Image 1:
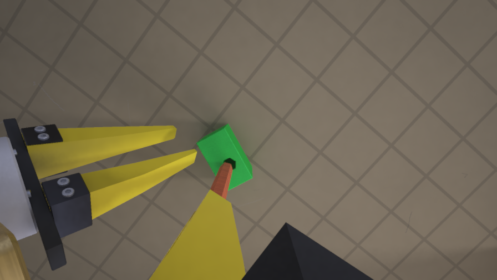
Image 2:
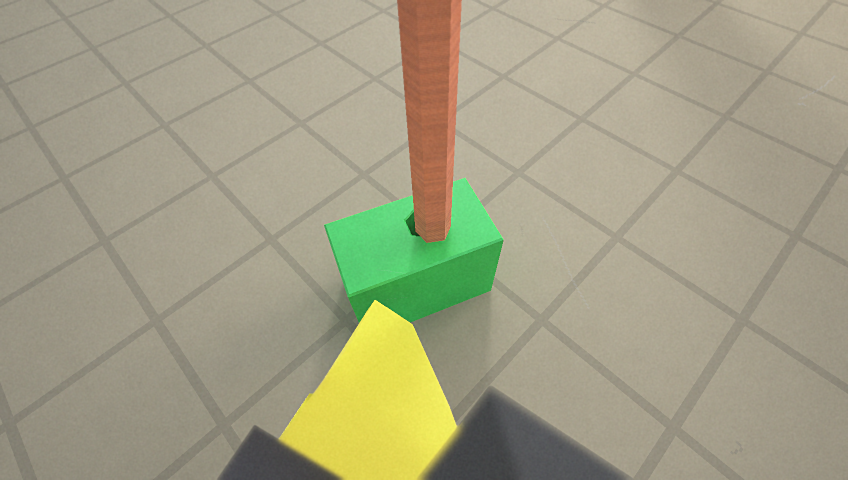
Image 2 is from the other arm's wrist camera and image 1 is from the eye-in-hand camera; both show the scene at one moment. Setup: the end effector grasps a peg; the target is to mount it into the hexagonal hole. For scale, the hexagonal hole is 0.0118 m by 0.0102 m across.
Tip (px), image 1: (226, 168)
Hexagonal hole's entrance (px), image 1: (229, 164)
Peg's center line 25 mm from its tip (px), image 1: (223, 178)
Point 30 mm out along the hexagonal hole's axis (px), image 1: (225, 176)
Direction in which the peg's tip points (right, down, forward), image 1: [0.00, -0.17, 0.99]
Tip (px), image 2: (433, 228)
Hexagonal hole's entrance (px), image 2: (423, 221)
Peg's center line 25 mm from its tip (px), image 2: (432, 173)
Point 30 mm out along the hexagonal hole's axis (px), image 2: (420, 151)
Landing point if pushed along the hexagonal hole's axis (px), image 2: (433, 229)
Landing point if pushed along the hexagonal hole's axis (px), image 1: (226, 168)
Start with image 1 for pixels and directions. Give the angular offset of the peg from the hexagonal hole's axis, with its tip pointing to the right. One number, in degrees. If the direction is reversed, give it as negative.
0
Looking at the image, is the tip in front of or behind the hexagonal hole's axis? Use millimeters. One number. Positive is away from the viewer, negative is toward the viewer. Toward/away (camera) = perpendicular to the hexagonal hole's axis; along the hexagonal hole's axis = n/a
3.8
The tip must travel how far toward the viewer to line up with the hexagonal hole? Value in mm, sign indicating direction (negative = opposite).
3.8
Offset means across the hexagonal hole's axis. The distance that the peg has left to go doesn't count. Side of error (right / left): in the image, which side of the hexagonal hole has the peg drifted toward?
Left
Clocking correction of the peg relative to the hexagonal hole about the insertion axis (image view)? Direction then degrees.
CW 16 deg
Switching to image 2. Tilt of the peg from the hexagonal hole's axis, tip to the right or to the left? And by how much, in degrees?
0°
